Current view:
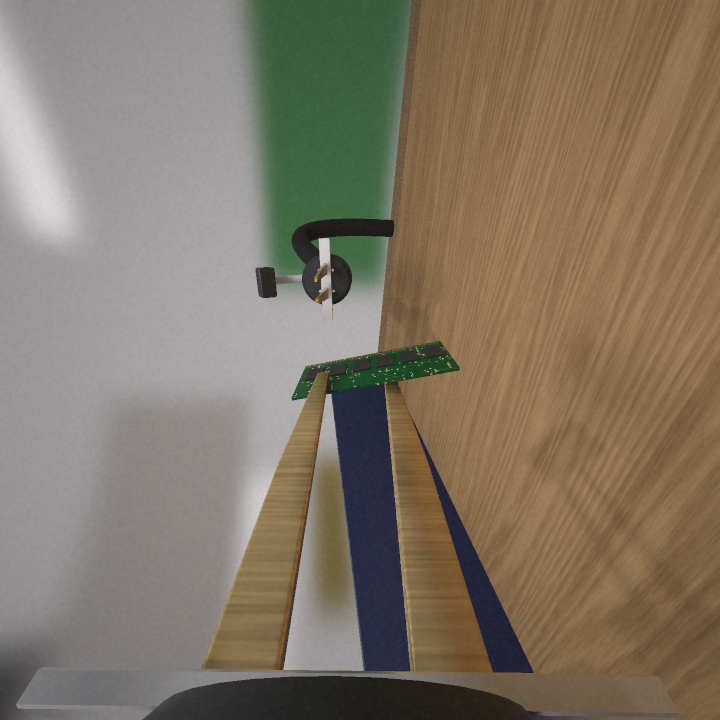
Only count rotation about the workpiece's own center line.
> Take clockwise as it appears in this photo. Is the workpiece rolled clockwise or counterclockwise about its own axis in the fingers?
Counterclockwise
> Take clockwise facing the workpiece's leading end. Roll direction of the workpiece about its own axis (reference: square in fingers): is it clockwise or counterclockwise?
Clockwise
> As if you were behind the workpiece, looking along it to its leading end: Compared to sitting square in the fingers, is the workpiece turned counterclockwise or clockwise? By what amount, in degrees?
11.6° counterclockwise
